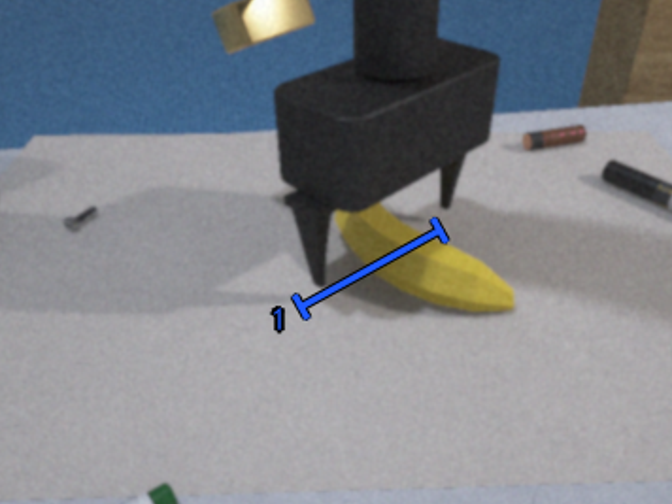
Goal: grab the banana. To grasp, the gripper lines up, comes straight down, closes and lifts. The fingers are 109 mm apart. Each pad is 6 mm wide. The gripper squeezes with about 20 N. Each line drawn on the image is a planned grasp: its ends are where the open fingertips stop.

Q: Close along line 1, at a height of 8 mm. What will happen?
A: It's held firmly, and lifts cleanly.
